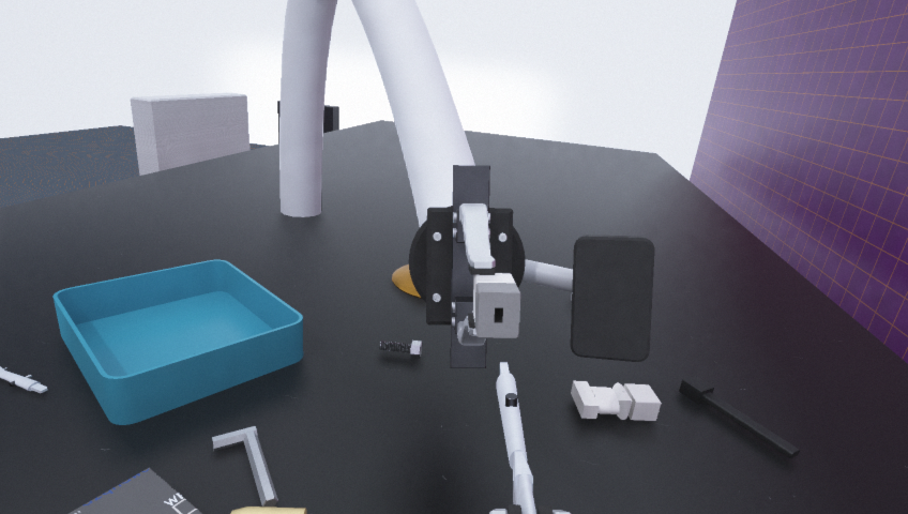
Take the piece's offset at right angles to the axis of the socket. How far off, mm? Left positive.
3.1 mm

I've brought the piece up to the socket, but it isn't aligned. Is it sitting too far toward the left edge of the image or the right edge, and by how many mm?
The left edge, 3.1 mm

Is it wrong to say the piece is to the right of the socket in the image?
Yes

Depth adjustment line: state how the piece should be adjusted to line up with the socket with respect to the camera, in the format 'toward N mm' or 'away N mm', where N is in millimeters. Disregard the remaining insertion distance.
toward 8.9 mm

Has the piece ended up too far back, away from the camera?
Yes

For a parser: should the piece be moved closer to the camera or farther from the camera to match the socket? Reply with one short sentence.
It should be moved closer to the camera.

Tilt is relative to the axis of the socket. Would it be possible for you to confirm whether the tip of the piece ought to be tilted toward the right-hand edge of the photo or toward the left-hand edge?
It ought to be tilted toward the left-hand edge.

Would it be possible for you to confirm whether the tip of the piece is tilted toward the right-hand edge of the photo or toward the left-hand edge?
It is tilted toward the right-hand edge.

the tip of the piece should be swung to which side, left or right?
left

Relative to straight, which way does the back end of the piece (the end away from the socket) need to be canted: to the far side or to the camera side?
Camera side

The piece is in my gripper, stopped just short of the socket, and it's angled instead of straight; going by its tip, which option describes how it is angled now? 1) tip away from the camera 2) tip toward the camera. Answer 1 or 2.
2

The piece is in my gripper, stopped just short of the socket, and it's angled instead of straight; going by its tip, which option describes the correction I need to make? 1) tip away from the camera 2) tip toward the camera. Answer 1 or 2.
1
